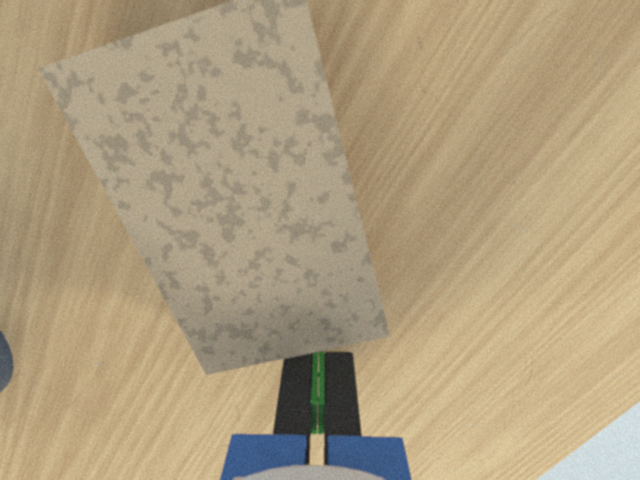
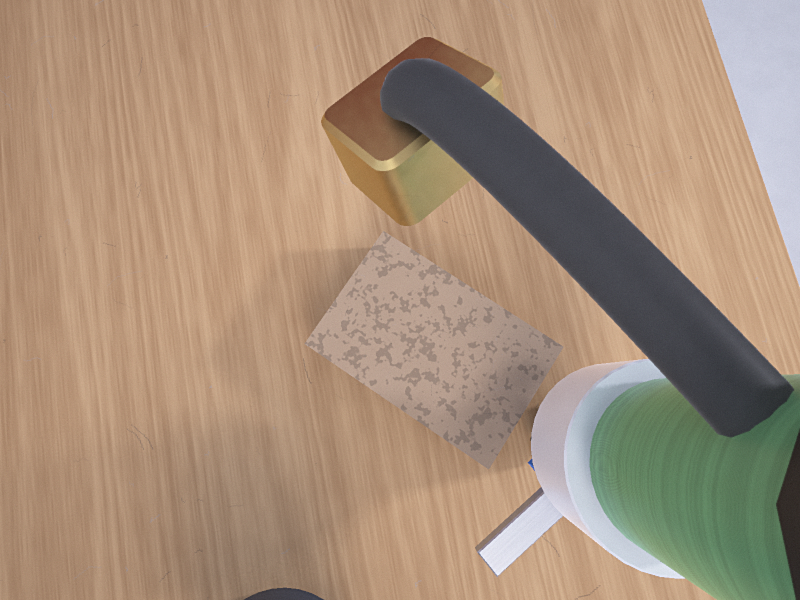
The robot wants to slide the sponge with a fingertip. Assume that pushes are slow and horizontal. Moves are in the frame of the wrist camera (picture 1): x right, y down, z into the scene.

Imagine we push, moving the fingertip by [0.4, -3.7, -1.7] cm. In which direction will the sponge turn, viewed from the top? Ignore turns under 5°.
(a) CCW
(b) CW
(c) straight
a
